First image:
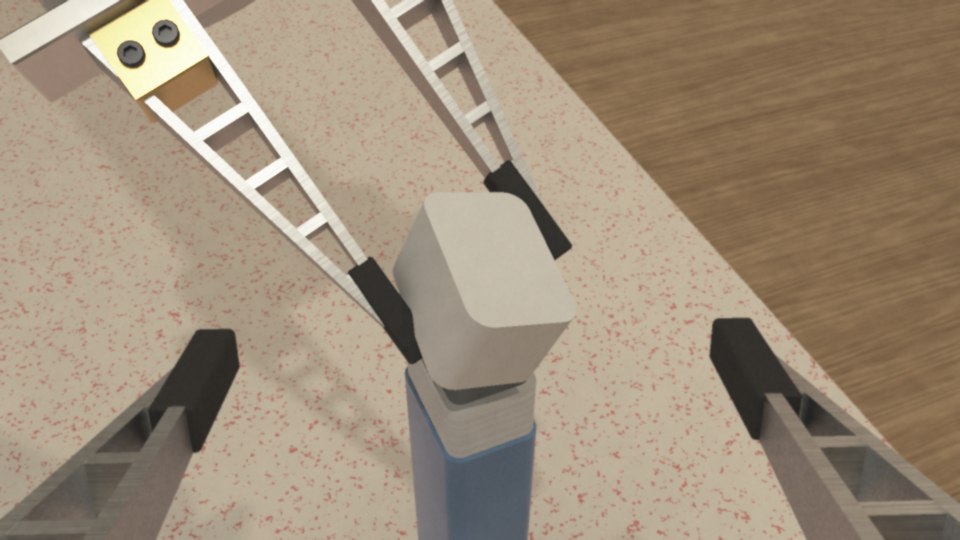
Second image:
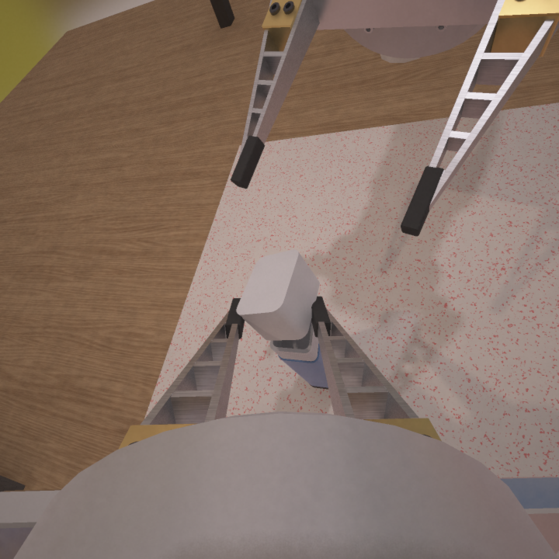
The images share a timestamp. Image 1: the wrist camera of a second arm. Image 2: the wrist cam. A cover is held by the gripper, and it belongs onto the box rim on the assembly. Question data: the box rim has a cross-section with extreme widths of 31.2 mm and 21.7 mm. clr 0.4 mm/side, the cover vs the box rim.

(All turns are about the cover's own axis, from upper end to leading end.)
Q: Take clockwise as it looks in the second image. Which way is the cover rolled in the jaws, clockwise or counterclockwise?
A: clockwise

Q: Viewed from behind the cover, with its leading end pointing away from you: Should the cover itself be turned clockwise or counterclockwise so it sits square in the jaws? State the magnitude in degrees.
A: counterclockwise, 20°
